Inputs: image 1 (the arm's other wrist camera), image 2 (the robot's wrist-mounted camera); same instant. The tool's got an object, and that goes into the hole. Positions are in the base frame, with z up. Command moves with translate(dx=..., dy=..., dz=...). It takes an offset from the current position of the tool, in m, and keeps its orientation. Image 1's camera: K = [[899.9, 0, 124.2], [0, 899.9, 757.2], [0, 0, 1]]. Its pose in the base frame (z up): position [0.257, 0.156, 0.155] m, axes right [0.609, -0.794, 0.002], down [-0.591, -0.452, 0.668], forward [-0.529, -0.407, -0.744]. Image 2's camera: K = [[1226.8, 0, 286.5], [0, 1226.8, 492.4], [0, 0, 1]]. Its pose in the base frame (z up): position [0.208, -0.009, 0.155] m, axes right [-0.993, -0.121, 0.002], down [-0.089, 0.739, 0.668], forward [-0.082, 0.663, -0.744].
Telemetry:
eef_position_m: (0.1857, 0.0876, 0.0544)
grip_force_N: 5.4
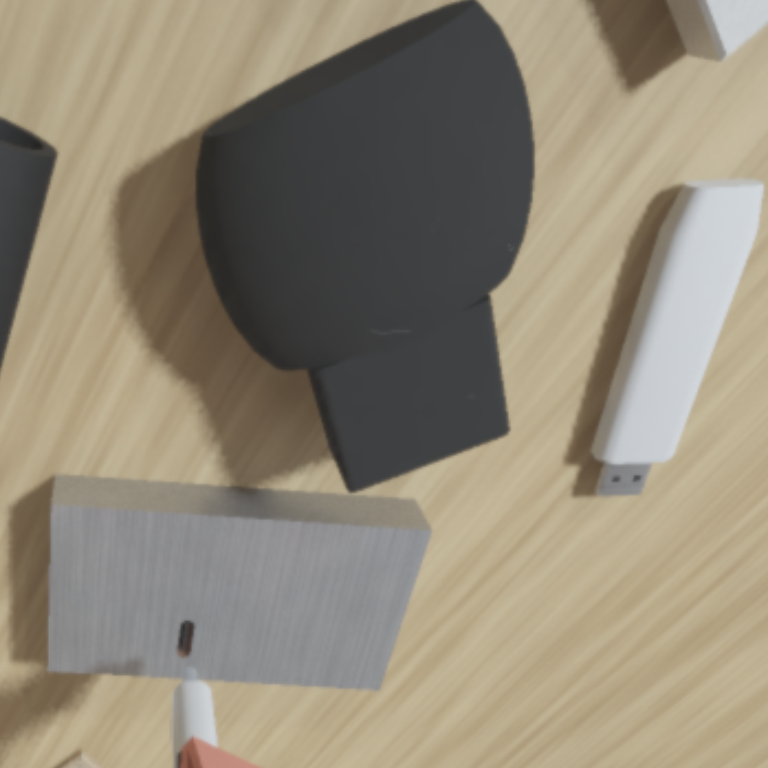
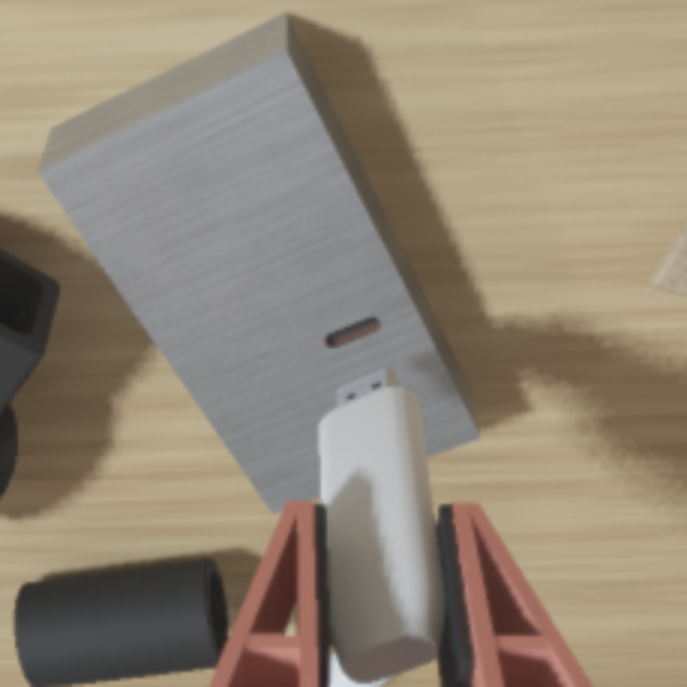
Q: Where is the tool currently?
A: (0.1857, 0.0876, 0.0544)
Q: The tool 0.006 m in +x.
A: translate(dx=0.0060, dy=0.0000, dz=0.0000)
